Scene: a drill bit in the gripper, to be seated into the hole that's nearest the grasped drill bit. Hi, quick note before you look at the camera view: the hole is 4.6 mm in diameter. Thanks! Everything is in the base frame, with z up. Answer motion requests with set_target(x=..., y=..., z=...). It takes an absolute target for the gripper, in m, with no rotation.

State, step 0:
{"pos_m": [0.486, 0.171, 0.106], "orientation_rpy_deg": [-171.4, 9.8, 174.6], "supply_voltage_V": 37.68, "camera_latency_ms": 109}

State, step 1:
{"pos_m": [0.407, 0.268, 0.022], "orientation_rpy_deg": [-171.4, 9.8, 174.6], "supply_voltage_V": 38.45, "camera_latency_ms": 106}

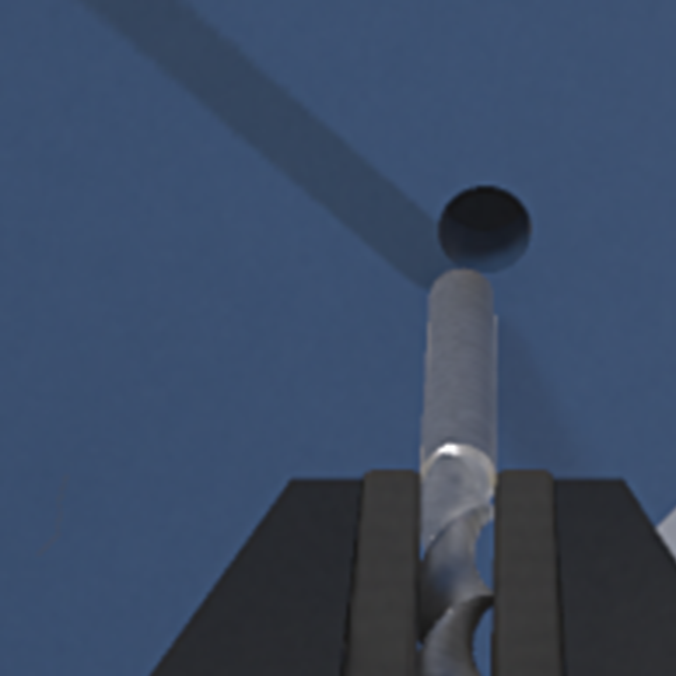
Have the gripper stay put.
set_target(x=0.407, y=0.268, z=0.022)
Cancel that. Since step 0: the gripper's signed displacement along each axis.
[-0.079, 0.097, -0.084]
